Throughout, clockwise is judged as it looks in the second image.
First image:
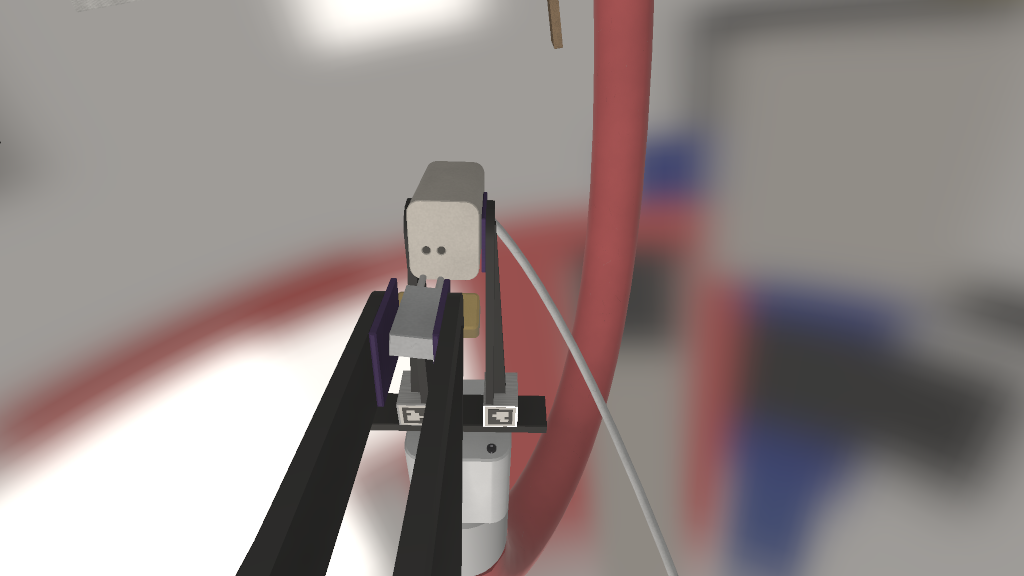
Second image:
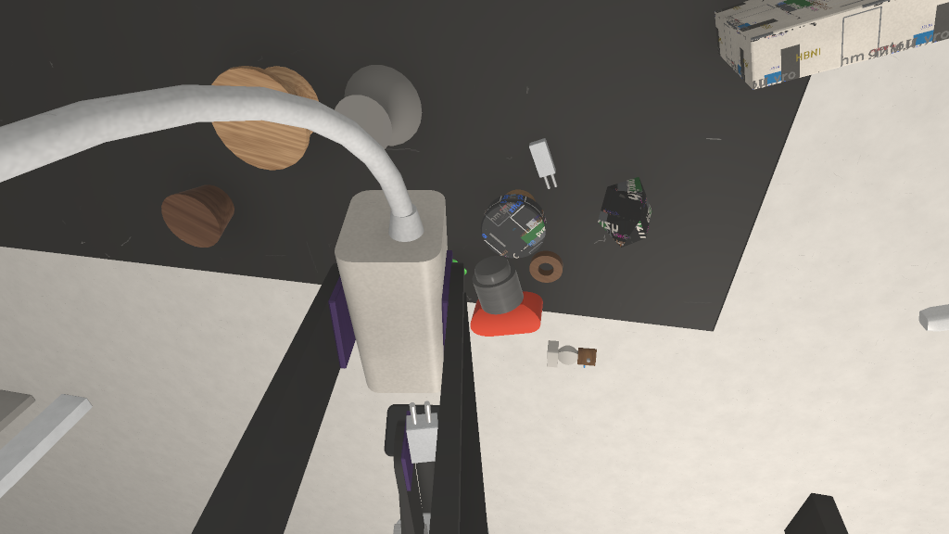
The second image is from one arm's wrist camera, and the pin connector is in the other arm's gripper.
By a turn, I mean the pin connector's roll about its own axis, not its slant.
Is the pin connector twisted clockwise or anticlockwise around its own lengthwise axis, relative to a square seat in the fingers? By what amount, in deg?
Anticlockwise, 6.2°
